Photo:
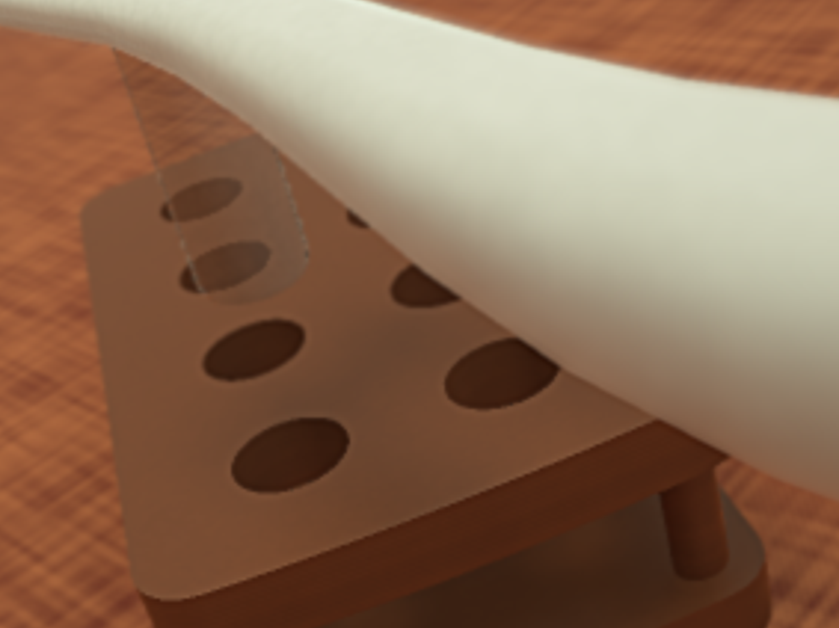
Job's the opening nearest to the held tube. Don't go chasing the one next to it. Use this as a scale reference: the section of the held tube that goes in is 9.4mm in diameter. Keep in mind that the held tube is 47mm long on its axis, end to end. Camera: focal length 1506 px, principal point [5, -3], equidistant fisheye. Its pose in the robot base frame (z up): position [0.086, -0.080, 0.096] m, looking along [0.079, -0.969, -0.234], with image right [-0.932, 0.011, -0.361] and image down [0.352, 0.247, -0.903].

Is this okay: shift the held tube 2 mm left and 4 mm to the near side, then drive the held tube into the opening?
Yes. It's already straight, so go ahead.
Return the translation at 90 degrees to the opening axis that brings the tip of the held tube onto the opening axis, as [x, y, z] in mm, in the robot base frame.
[2.3, 4.4, 0.0]
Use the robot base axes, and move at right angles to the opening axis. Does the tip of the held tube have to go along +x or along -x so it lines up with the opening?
+x
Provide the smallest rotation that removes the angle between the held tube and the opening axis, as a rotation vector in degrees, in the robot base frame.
[-1, 1, 0]
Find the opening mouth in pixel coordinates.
[289, 454]
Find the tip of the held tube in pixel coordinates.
[256, 276]
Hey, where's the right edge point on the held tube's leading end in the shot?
[305, 258]
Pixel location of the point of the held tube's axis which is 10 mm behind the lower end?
[218, 167]
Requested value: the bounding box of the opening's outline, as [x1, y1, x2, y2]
[231, 416, 349, 493]
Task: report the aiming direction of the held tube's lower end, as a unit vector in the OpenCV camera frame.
[0.35, 0.91, 0.23]
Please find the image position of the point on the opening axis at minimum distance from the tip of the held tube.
[237, 311]
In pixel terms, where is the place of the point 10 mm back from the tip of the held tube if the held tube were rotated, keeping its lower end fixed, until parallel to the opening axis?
[217, 168]
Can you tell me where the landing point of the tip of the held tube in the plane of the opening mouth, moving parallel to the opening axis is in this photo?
[306, 417]
